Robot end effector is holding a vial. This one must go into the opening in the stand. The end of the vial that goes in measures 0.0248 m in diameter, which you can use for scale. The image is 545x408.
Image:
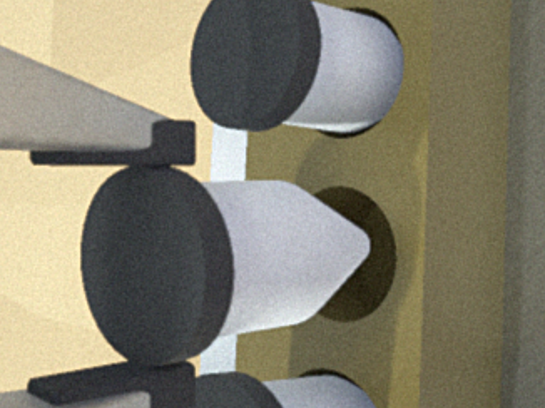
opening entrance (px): (338, 253)
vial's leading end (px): (355, 244)
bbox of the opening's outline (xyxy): [287, 186, 396, 322]
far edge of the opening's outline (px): (287, 251)
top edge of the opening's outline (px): (336, 186)
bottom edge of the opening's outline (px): (339, 322)
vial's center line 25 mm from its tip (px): (265, 252)
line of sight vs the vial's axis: 36°
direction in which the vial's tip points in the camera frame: [0.82, 0.02, 0.57]
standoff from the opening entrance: 8 mm
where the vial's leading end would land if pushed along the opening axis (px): (382, 245)
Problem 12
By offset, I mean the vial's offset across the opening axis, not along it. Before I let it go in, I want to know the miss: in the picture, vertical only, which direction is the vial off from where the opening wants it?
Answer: Up
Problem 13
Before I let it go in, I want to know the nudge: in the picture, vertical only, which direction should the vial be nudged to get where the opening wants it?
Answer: Down
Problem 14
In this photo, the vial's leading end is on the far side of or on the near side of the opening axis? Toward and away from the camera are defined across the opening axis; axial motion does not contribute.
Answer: near side
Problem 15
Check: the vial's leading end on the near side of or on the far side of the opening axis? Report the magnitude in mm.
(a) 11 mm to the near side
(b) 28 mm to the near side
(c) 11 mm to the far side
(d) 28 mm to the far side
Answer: a
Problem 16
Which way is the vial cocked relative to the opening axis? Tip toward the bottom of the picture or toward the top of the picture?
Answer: up
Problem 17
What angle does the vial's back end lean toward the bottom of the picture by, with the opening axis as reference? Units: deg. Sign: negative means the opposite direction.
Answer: 4
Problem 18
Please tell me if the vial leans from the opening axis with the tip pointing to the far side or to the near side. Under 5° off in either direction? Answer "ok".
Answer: ok
